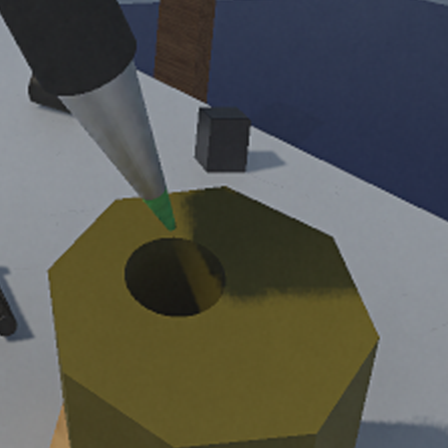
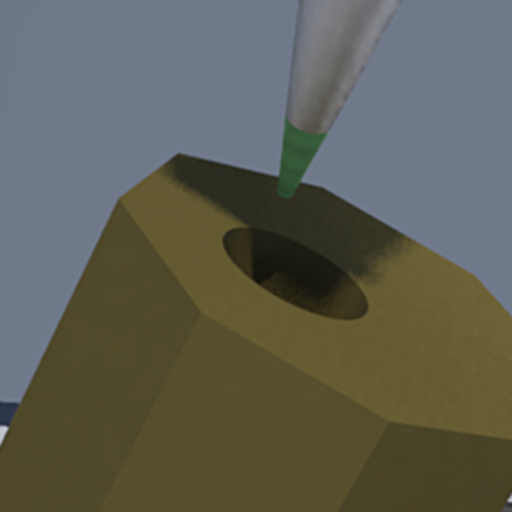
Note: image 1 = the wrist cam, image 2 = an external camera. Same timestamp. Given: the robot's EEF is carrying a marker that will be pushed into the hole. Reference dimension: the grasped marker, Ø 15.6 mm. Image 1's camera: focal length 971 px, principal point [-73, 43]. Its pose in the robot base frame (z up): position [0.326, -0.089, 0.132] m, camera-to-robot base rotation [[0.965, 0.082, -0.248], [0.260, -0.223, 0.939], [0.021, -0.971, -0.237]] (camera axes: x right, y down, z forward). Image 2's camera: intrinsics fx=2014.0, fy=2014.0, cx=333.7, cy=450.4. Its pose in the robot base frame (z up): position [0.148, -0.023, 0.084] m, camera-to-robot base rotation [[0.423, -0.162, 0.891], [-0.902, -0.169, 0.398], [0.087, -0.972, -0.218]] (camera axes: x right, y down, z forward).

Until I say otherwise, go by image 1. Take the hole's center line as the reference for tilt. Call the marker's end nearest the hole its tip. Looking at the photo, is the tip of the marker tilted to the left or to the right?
To the right.
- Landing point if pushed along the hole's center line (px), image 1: [171, 252]
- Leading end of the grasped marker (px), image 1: [171, 227]

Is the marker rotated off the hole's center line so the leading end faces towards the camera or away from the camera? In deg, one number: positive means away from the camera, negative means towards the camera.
-2

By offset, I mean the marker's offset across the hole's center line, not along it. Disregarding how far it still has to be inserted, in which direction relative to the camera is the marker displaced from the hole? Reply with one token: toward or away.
away
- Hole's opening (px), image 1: [174, 275]
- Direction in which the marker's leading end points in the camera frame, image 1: [0.46, 0.75, 0.47]
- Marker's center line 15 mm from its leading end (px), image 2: [324, 70]
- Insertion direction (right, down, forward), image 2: [-0.45, 0.79, 0.42]
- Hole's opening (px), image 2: [296, 272]
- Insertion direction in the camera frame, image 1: [0.15, 0.78, 0.61]
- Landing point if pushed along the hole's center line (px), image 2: [256, 247]
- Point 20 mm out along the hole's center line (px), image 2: [387, 101]
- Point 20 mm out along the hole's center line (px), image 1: [174, 193]
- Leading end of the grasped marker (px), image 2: [284, 192]
